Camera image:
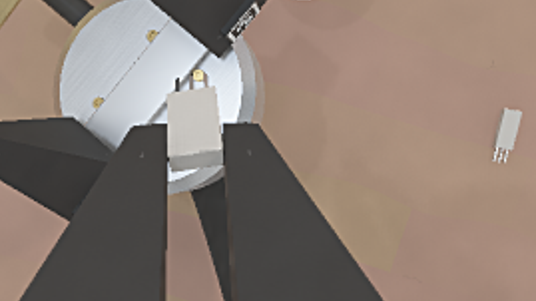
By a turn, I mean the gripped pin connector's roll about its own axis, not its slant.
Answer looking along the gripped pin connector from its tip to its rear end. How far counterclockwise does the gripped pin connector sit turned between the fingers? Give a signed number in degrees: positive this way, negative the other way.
-8.2
